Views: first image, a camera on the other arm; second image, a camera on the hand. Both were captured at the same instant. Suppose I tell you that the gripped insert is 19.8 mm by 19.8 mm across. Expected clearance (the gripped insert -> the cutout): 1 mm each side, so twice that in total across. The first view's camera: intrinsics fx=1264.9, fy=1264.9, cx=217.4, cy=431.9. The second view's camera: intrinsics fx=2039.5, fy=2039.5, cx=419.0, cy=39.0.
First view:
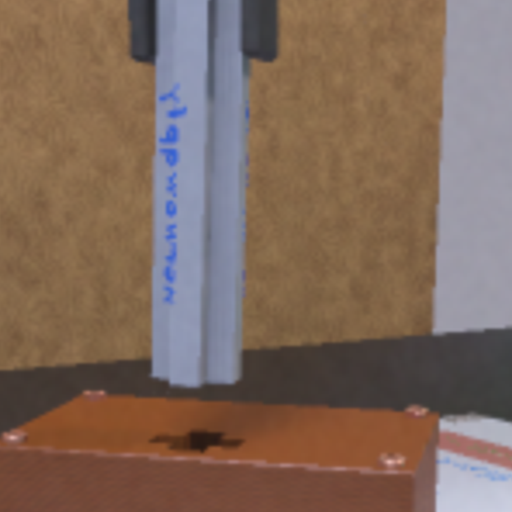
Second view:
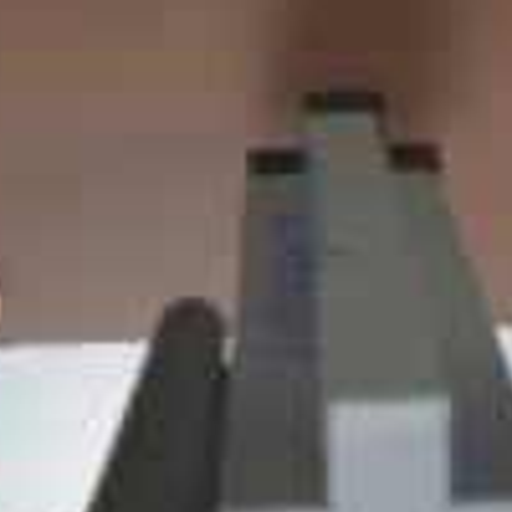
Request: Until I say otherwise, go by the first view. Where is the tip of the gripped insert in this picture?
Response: (195, 379)
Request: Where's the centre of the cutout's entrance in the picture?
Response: (196, 441)
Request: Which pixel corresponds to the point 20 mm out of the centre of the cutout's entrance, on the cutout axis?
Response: (197, 357)
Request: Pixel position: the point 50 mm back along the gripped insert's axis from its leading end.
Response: (201, 163)
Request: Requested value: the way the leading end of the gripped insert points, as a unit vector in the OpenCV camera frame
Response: [-0.03, 0.97, 0.22]
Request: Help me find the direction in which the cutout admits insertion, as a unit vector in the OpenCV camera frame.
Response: [0.00, 0.98, 0.22]
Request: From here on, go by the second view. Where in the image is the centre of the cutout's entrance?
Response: (345, 186)
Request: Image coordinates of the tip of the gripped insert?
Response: (341, 206)
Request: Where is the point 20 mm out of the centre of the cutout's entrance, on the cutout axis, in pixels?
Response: (346, 226)
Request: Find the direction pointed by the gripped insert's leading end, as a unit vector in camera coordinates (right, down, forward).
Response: [-0.07, -0.14, 0.99]
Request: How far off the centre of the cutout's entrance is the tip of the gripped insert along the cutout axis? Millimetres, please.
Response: 14.7 mm
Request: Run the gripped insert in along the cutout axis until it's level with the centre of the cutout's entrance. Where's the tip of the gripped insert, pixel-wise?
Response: (340, 177)
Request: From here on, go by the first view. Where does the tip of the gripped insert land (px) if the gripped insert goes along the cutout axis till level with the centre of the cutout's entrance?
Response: (195, 440)
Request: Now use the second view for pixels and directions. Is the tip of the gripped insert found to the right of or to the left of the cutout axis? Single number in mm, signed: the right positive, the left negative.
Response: -0.5
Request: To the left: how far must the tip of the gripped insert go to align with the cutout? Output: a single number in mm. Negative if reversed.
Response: -0.5
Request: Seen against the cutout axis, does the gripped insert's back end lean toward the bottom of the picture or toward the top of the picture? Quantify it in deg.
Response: 0°
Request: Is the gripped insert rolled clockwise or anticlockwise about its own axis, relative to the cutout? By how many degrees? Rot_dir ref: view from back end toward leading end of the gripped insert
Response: Clockwise, 1°
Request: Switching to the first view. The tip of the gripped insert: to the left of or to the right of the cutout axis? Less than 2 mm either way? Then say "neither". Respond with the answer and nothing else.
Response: neither
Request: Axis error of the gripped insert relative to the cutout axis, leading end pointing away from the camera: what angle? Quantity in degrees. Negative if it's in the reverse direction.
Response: 0
